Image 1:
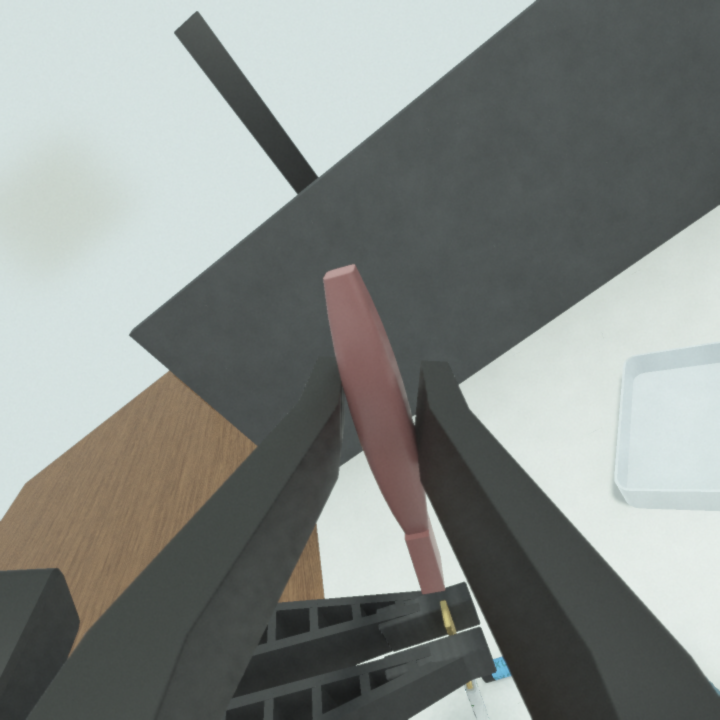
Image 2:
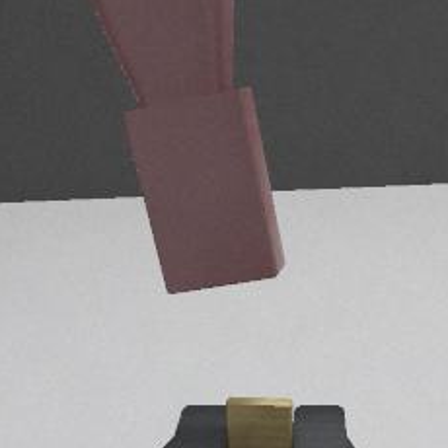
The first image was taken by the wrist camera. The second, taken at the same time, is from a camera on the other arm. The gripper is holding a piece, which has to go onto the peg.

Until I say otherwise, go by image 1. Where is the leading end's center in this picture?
(431, 574)
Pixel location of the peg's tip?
(445, 612)
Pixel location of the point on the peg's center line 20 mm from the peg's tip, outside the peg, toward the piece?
(432, 576)
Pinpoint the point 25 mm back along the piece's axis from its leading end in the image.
(412, 510)
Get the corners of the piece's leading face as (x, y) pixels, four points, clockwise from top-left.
(419, 559), (440, 555), (445, 591), (422, 595)
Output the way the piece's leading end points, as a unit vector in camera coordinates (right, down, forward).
[0.27, 0.89, 0.37]
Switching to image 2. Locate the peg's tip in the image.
(259, 398)
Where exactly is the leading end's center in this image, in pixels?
(227, 279)
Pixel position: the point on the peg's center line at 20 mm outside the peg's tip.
(256, 241)
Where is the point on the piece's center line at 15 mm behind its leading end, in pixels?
(199, 152)
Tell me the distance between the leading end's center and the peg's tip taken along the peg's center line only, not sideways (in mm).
15.4 mm
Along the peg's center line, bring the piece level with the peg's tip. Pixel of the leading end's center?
(231, 399)
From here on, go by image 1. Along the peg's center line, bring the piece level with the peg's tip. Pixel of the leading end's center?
(441, 602)
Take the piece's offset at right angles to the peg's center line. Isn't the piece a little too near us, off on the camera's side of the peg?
No
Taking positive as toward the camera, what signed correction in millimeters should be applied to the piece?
+3.5 mm
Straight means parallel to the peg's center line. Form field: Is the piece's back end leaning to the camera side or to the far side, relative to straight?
The back end leans 10.7° to the far side.
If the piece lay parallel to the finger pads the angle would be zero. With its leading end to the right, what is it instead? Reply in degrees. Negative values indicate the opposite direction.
18.0
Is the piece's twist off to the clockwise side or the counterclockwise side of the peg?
clockwise
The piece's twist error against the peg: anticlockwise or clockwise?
The twist error is clockwise.
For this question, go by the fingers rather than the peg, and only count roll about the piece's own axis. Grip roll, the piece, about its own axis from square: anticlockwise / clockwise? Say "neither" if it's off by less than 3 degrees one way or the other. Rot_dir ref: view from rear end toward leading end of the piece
neither
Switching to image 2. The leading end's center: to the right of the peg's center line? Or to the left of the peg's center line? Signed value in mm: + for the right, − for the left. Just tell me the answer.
-3.5
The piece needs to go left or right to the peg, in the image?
Right
